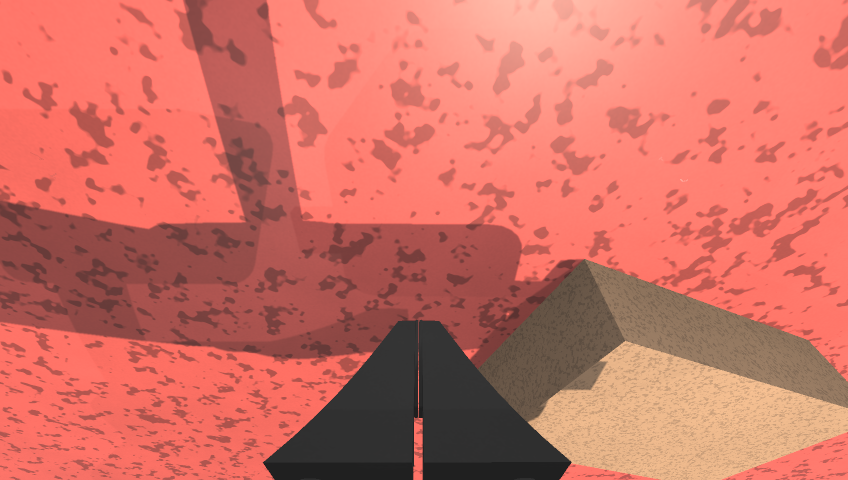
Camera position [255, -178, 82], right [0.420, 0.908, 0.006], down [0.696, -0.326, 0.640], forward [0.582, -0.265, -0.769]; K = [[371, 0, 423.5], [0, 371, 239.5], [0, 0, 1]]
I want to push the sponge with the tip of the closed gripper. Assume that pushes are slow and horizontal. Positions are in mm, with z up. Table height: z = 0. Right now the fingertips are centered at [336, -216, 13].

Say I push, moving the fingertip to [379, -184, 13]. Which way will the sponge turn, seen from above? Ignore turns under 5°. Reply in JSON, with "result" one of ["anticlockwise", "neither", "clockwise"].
{"result": "neither"}
